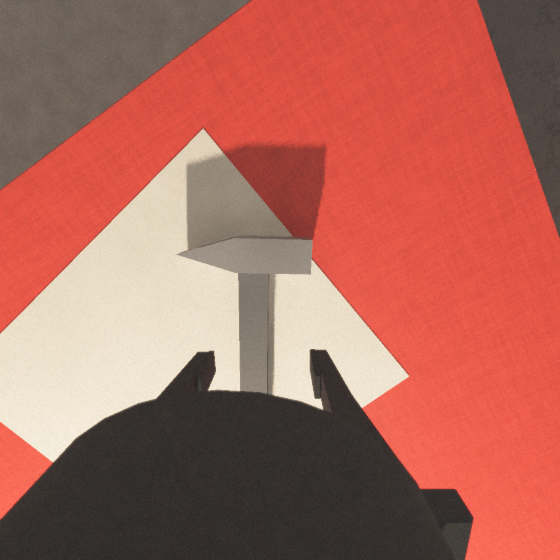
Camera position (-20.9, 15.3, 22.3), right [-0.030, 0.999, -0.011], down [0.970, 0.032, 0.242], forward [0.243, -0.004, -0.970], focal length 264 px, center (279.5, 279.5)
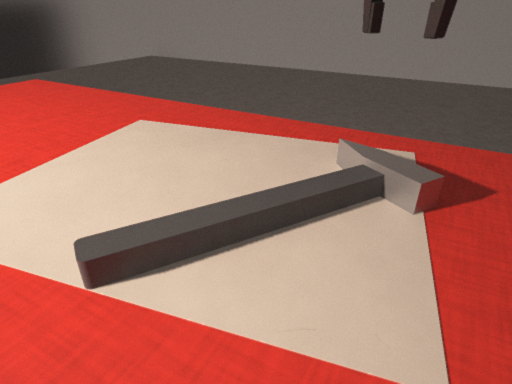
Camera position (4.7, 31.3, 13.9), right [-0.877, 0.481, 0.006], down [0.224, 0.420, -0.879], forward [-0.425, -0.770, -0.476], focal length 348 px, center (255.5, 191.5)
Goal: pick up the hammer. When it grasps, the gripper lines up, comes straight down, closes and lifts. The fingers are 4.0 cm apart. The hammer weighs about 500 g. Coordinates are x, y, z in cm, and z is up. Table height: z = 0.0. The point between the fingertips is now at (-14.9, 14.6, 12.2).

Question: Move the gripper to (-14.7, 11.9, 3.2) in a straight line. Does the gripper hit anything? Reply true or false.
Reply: false
